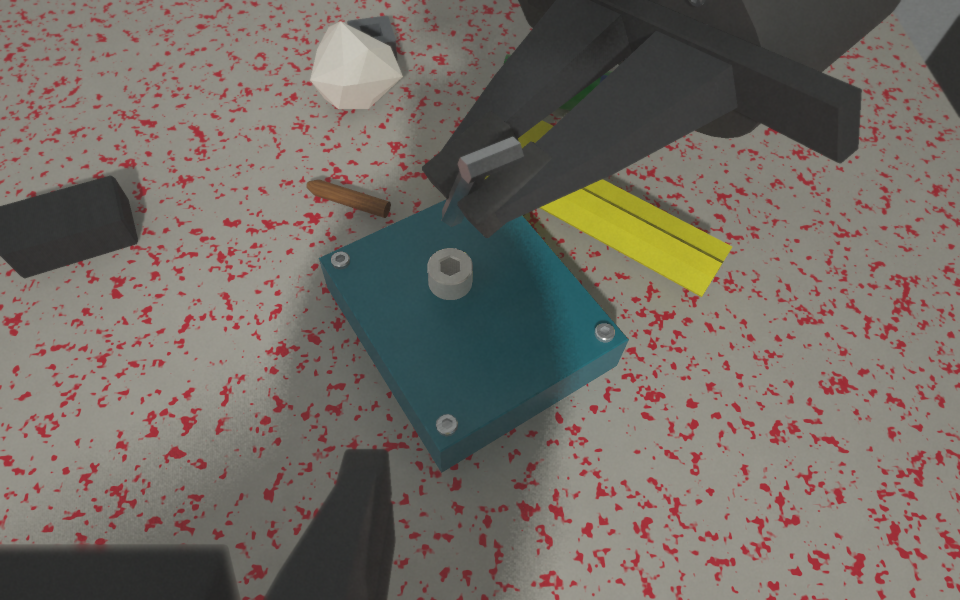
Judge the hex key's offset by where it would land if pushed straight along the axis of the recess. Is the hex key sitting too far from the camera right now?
Yes

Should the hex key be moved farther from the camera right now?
No

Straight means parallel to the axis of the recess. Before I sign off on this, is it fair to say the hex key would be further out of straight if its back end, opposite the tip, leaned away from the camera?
No

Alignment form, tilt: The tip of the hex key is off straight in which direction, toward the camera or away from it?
The tip is off straight by 18° away from the camera.

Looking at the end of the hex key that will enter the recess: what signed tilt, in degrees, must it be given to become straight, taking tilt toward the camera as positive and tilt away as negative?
18°

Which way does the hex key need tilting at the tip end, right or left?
Right

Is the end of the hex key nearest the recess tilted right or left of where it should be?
left
